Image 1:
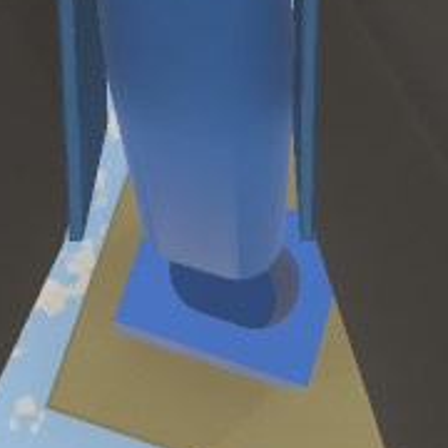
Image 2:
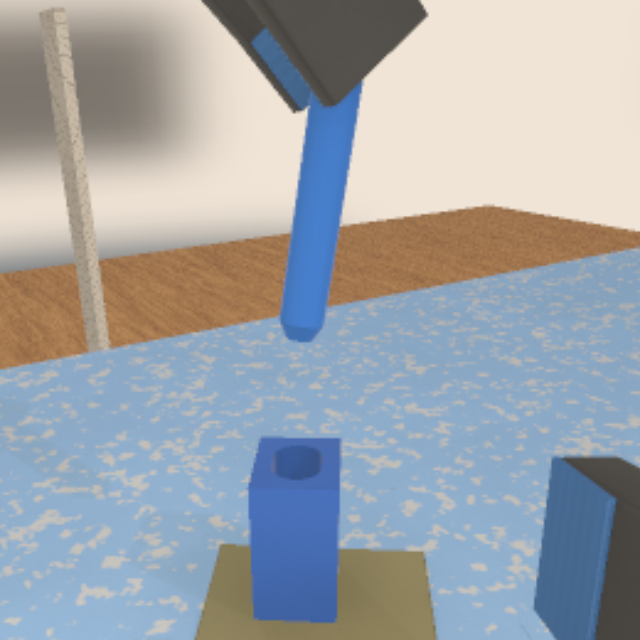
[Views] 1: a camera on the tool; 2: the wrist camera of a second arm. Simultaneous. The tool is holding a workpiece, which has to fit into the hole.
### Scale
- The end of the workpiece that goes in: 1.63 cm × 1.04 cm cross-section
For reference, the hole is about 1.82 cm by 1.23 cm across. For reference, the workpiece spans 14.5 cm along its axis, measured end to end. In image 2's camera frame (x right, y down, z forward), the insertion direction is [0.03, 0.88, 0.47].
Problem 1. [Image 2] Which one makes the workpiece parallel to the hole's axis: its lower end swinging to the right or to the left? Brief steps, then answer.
Lower end at (299, 337)
30 mm back along its center line: (319, 203)
If it were straight, that would be at (298, 203)
The difference has a component of 21.0 px to the right
At about 4.59 px/mm, that's 21.0 / 4.59 = 4.6 mm
Its top leans asin(4.6 / 30) = 9° that way, so its lower end points to the left
So: Right

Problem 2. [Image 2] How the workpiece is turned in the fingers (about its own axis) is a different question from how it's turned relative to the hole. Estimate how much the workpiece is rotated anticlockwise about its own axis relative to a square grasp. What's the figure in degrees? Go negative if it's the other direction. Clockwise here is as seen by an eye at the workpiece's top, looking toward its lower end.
-17

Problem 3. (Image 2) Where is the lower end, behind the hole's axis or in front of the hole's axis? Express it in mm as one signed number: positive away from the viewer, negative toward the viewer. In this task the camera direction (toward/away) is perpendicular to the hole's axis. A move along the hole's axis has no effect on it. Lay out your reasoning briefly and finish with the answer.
Lower end at (299, 337), hole at (297, 461)
Gap along the axis ≈ 30.6 mm
Pushed straight in, it lands at (300, 453)
Its miss has a component of 8.9 px away from the viewer
Scale that way ≈ 1.83 px/mm
Offset = 8.9 / 1.83 = 4.9 mm
So: 4.9

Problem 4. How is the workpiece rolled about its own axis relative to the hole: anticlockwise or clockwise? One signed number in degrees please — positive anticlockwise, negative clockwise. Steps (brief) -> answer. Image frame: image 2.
Across its lower end, its midline runs from (286, 335) to (312, 339)
Matched to the hole, that would run from (286, 335) to (312, 339)
So it's rolled about 0°
So: 0

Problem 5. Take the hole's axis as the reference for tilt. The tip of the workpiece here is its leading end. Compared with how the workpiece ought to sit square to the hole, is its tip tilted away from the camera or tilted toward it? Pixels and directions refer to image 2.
Toward it

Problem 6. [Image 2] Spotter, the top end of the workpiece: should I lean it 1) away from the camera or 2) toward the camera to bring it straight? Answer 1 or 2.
2
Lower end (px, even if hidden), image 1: (213, 235)
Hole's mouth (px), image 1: (234, 274)
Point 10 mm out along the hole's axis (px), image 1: (240, 268)
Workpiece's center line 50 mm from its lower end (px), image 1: (199, 61)
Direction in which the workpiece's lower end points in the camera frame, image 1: [0.00, 0.52, 0.85]
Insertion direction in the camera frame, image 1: [-0.08, 0.36, 0.93]
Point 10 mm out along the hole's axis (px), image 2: (296, 425)
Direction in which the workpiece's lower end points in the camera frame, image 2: [-0.13, 0.92, 0.37]
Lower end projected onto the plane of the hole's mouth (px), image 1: (202, 259)
